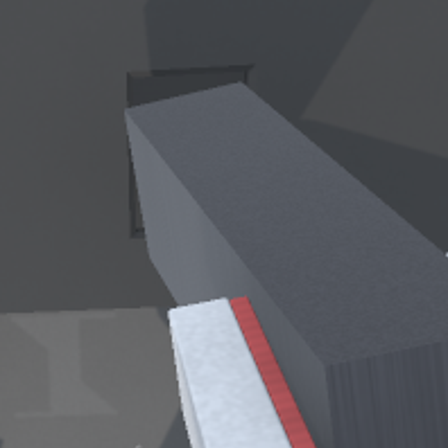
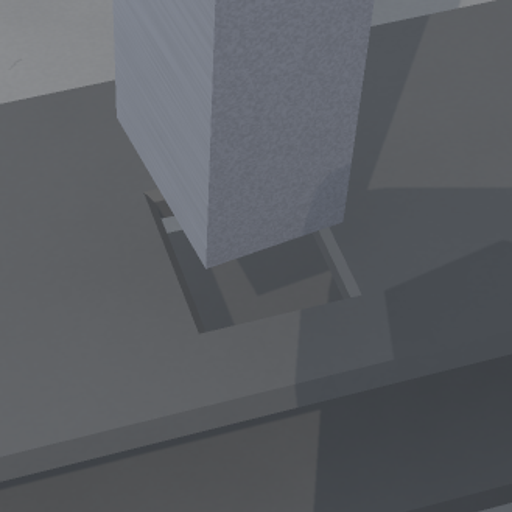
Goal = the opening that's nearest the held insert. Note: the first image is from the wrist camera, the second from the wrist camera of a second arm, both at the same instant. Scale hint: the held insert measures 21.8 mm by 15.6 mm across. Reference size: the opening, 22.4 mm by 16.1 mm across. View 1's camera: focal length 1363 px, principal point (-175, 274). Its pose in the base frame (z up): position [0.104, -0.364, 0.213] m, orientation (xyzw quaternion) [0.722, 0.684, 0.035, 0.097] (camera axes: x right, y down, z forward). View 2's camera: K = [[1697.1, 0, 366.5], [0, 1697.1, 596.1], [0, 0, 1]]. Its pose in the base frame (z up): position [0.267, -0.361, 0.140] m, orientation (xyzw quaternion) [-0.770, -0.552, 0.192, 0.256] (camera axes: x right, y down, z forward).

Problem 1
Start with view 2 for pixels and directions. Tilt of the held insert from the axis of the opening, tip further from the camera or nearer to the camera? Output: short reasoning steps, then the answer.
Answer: If it were straight, the held insert would be seen about 52° from end-on
It's seen about 42° from end-on
Its tail end leans 52 - 42 = 10° nearer to the camera, so its tip points further from the camera
Answer: Further
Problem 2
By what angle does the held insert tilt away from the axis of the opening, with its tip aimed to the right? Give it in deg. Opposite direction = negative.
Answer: -6
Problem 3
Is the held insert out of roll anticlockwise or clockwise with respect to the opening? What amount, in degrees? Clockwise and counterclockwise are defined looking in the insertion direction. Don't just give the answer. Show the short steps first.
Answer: Across its tip, its midline runs from (160, 191) to (295, 147)
Matched to the opening, that would run from (155, 181) to (300, 156)
So it's rolled about 10° anticlockwise
Answer: Anticlockwise, 10°
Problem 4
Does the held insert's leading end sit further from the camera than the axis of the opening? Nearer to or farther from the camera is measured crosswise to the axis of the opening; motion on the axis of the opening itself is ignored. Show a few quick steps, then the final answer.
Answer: Tip at (228, 169), opening at (249, 242)
Gap along the axis ≈ 11.4 mm
Pushed straight in, it lands at (236, 253)
Its miss has a component of 10.1 px nearer to the camera
Scale that way ≈ 6.08 px/mm
Offset = 10.1 / 6.08 = 1.7 mm
Answer: No
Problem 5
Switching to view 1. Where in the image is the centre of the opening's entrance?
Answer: (192, 153)
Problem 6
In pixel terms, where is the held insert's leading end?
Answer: (194, 171)
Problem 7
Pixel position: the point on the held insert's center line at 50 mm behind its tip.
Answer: (314, 317)
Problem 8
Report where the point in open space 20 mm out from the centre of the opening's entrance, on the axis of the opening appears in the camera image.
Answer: (220, 168)
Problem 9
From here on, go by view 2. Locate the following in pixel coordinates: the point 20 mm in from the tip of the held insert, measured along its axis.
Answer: (236, 22)
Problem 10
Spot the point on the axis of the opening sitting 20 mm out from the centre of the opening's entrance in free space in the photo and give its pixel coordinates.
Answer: (236, 89)
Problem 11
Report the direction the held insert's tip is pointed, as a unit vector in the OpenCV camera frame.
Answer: [-0.11, 0.47, 0.88]
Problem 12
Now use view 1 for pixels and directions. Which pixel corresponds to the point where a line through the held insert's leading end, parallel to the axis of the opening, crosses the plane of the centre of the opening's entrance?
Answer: (179, 162)
